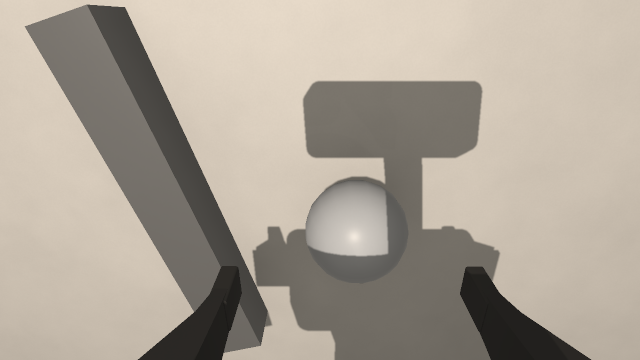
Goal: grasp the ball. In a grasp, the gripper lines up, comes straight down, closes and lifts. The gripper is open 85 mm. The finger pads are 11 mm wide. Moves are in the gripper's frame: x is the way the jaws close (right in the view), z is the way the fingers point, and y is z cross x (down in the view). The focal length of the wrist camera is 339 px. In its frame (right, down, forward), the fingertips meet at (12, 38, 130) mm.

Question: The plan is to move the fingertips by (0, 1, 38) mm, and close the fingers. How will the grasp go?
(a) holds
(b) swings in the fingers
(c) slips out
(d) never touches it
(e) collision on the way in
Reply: a

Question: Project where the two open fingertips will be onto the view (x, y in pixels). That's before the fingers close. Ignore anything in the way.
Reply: (257, 227) and (431, 227)
